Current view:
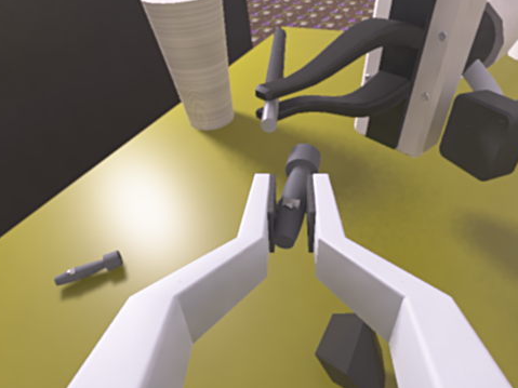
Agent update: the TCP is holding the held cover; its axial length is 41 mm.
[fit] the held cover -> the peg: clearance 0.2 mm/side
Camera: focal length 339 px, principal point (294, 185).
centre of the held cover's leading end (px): (305, 156)
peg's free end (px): (269, 125)
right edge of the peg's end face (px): (276, 125)
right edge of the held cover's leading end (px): (321, 158)
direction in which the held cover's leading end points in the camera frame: [0.17, -0.65, 0.74]
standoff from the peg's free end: 7.0 mm
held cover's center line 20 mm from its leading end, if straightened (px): (307, 189)
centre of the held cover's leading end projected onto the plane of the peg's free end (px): (305, 146)
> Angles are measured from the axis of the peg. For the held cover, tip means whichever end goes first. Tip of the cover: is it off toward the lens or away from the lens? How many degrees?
Toward the lens, 5°
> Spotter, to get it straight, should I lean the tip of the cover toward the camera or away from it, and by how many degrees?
Away from the camera, 5°
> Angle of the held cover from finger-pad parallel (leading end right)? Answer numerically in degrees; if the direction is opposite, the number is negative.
10
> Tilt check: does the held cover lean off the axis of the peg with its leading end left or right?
right
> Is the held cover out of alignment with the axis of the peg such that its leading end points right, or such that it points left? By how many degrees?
right, 10°
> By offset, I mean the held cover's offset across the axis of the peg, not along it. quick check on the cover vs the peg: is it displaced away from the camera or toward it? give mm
away from the camera, 8.6 mm
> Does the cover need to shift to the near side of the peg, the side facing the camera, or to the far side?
near
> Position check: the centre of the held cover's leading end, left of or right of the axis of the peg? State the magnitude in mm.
right, 13.7 mm
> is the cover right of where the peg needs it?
yes
